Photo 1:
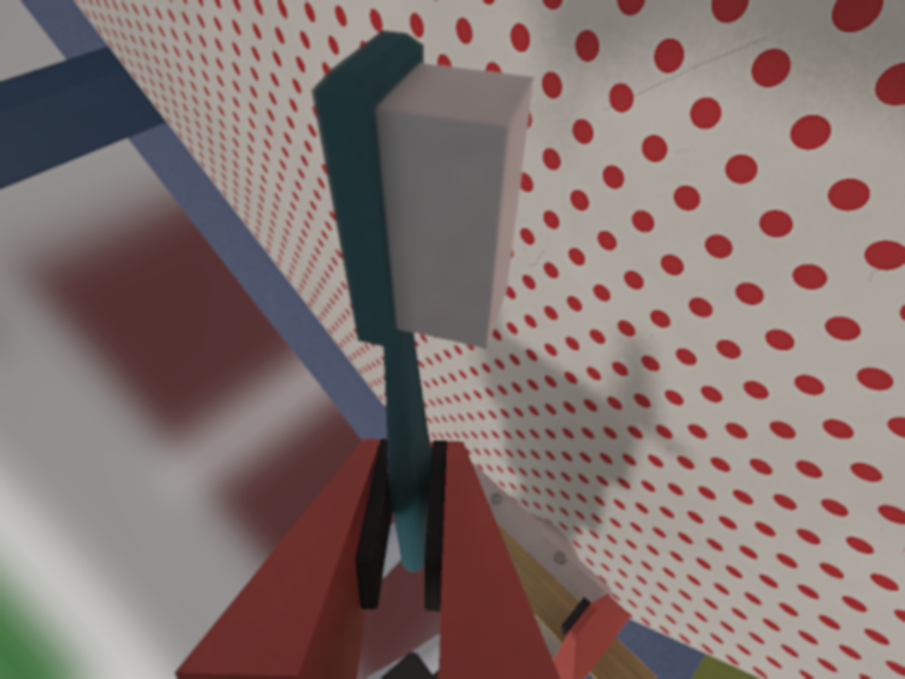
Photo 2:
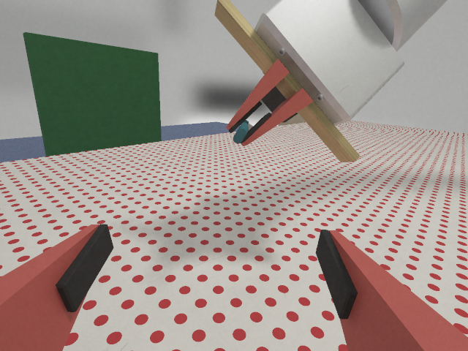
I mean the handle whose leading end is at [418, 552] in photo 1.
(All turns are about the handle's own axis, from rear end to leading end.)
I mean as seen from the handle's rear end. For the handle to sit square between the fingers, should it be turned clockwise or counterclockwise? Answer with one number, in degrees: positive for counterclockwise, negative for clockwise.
15

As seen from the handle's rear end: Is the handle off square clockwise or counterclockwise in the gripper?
clockwise

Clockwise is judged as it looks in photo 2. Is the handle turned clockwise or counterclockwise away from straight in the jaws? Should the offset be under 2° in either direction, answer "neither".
counterclockwise

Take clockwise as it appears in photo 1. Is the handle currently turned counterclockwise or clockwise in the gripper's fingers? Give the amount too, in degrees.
15° clockwise
